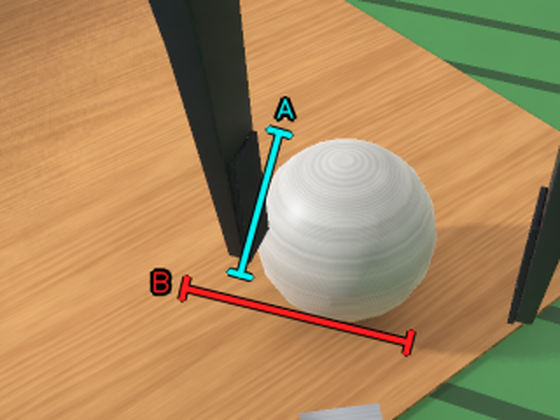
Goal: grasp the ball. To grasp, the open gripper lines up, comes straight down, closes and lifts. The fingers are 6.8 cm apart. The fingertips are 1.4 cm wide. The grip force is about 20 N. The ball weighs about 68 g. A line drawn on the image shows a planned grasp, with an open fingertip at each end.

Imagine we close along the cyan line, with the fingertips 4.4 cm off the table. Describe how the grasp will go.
It slips out as the fingers close.
